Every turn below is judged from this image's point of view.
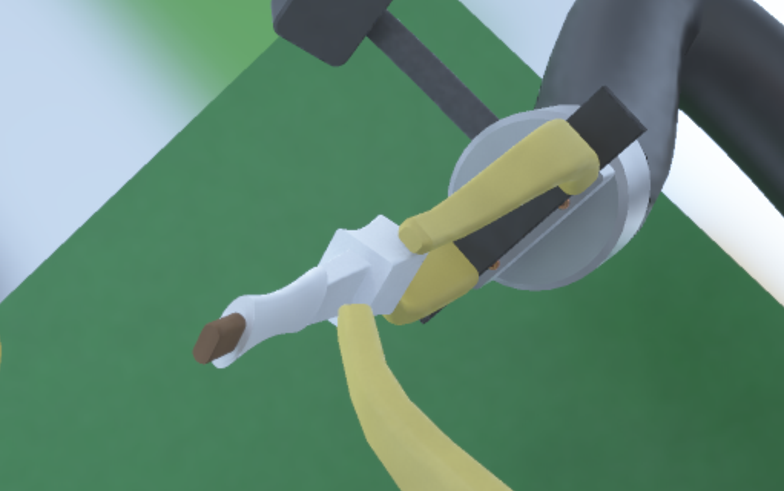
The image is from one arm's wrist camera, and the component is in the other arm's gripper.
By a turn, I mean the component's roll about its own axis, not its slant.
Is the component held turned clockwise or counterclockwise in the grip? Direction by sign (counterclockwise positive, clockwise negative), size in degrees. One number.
+15.2
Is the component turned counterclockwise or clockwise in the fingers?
Counterclockwise
